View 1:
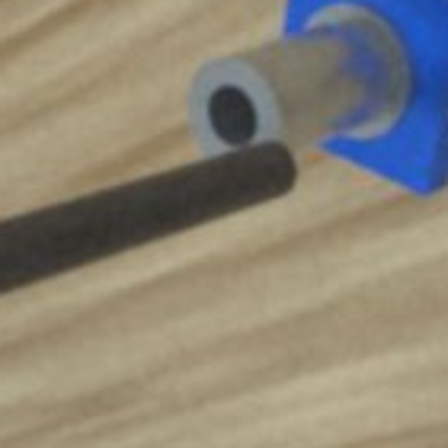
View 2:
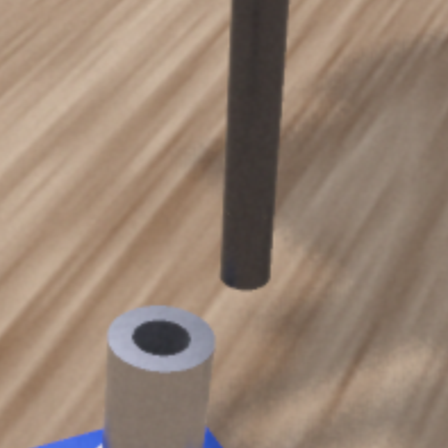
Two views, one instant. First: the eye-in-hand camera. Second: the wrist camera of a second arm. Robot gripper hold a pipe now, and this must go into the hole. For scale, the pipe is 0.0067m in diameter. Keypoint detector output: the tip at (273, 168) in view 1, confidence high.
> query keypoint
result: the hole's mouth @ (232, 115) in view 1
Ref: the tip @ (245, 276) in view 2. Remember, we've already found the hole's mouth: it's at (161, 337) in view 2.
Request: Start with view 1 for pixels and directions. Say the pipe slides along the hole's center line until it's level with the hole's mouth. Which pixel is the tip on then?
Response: (310, 152)
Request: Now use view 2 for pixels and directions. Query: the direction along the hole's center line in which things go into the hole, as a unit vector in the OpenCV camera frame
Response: [-0.05, 0.72, 0.69]
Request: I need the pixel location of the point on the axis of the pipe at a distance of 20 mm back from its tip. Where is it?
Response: (252, 140)
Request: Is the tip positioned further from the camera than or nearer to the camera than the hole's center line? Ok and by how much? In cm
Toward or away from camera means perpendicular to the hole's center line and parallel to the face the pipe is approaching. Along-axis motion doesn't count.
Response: 0.62 cm further
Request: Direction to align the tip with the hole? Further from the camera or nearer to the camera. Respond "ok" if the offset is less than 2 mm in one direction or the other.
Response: nearer
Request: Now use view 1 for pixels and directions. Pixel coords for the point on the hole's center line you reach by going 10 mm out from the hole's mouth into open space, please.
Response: (176, 136)
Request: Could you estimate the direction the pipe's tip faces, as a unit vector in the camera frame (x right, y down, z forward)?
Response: [0.63, -0.13, 0.77]
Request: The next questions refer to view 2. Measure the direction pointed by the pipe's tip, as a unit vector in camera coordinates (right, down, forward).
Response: [0.00, 0.74, 0.67]
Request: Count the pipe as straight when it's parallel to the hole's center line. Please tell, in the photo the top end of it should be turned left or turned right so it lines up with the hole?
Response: right
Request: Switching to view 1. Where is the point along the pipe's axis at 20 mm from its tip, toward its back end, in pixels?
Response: (148, 209)
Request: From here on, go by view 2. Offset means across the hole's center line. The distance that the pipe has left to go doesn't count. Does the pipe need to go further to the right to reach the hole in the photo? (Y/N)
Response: N
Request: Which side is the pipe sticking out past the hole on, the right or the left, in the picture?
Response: right
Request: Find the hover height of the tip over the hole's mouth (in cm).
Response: 0.69
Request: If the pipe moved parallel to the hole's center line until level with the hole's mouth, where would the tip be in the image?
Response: (239, 317)
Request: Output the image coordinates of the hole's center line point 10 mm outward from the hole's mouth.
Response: (166, 276)
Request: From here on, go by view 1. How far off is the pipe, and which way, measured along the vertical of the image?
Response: 7.5 mm toward the bottom
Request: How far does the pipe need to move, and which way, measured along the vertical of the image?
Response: 7.5 mm toward the top
